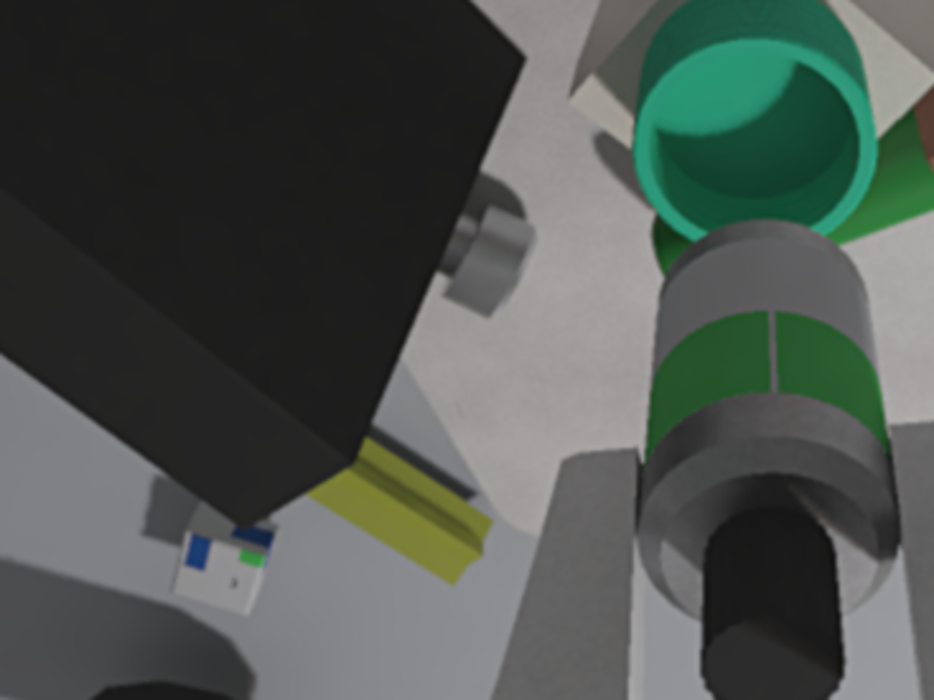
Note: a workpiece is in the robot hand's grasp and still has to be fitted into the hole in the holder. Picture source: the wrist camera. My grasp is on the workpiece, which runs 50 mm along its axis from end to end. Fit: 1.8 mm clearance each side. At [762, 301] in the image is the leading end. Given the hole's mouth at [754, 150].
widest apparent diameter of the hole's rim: 212 px
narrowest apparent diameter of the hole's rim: 189 px
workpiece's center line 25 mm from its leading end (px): [767, 453]
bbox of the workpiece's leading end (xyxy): [677, 227, 847, 370]
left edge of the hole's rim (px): [648, 153]
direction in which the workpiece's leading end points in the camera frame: [-0.03, -0.52, 0.86]
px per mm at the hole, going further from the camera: 7.5
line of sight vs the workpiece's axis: 33 degrees
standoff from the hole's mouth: 27.9 mm
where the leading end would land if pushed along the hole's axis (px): [759, 175]
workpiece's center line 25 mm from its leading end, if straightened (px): [767, 453]
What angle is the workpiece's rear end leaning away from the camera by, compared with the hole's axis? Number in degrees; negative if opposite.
0
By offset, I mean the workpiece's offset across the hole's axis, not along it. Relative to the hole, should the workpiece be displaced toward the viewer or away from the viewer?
Toward the viewer
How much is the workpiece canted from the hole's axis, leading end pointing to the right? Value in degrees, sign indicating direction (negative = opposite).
0
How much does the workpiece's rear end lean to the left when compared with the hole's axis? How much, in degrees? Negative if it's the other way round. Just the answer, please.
0
